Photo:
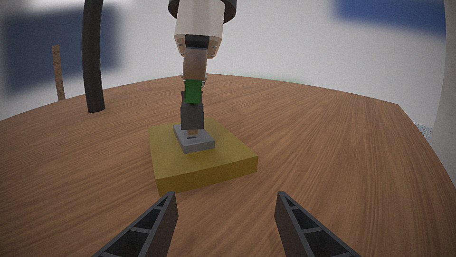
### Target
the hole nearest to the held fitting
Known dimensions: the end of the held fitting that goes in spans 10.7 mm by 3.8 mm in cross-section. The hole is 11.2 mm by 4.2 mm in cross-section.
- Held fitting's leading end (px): (192, 134)
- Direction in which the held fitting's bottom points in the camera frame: [0.02, 0.99, 0.10]
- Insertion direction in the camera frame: [0.00, 0.93, 0.36]
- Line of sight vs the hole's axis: 65 degrees
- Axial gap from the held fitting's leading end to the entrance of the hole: 3.4 mm
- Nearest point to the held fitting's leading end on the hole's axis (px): (191, 134)
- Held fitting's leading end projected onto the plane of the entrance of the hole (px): (193, 137)
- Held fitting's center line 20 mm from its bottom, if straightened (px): (191, 115)
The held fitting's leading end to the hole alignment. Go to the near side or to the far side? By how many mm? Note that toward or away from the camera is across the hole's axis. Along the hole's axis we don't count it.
Hard to tell from this view: somewhere between 9.0 mm to the near side and 2.0 mm to the far side. A closer look or another angle would help.
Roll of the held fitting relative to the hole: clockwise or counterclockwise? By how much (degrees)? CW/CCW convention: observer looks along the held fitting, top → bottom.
Unclear from this view: probably between 36 degrees clockwise and 9 degrees counterclockwise. I'd look again from closer, or from another side.
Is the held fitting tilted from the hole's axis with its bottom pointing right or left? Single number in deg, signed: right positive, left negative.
-2
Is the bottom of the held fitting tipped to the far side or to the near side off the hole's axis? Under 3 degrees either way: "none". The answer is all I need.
Near side
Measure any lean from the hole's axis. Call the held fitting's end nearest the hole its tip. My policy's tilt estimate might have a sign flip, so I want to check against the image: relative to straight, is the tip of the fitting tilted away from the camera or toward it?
The tip is tilted toward the camera.
